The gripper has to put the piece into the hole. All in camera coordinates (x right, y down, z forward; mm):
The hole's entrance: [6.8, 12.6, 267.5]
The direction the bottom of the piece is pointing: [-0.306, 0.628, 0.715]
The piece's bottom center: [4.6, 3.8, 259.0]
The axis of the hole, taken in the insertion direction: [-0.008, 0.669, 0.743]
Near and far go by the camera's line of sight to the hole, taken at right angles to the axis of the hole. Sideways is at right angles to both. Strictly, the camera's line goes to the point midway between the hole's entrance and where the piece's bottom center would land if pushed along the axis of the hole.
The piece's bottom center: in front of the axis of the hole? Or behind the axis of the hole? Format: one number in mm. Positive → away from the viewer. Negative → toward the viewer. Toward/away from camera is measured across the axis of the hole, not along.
0.8
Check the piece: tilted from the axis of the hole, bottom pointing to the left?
yes
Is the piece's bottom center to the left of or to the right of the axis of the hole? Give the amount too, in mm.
left, 2.4 mm
